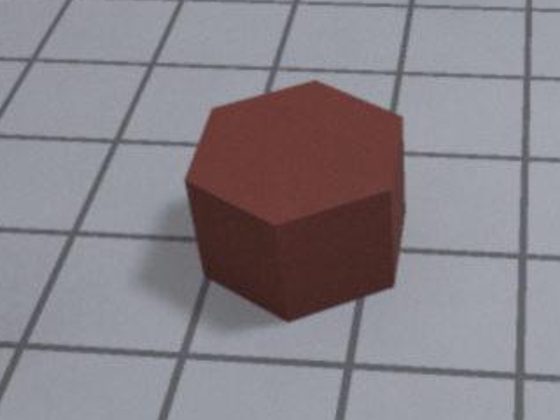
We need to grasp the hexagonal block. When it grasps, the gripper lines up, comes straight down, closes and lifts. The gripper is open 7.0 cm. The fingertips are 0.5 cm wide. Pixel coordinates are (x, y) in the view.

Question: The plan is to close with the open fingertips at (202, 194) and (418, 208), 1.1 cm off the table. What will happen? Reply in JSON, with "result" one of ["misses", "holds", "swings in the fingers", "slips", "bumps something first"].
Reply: {"result": "holds"}
